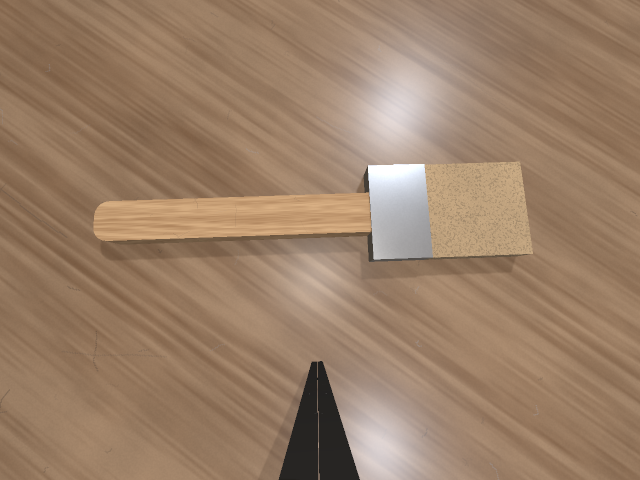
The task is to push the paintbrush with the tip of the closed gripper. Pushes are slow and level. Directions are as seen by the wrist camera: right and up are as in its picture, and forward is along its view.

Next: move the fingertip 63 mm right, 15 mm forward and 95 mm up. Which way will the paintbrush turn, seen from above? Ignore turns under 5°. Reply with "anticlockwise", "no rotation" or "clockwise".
anticlockwise

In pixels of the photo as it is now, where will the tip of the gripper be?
[449, 156]

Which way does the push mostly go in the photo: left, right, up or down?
up

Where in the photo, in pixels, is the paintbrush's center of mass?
[354, 215]

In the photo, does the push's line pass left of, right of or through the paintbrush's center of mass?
Right of it
